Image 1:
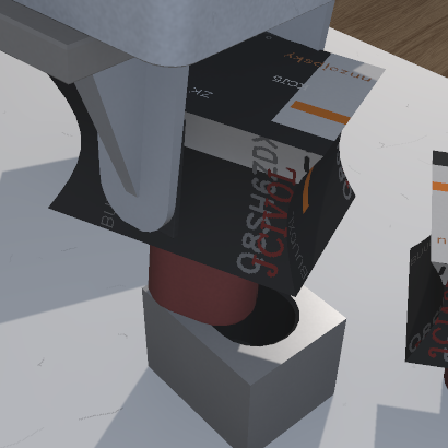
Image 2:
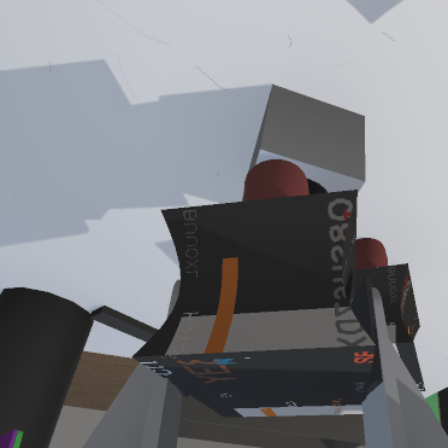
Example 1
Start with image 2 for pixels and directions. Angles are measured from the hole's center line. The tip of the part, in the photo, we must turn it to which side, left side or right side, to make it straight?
right
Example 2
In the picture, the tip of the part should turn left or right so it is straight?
right
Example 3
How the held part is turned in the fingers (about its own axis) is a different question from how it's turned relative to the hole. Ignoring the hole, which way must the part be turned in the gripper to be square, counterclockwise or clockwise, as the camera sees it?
It must be turned clockwise in the gripper.
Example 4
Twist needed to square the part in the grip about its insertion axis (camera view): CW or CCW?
CW
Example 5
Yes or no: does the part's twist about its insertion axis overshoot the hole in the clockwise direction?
No
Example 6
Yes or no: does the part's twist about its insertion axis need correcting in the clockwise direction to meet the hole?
Yes
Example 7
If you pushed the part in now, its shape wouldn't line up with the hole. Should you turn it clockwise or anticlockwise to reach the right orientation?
Turn it clockwise.
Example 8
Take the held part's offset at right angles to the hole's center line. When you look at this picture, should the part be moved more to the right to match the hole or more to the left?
right
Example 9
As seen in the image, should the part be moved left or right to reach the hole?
Right
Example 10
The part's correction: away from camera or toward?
Away from the camera.
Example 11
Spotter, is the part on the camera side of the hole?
Yes
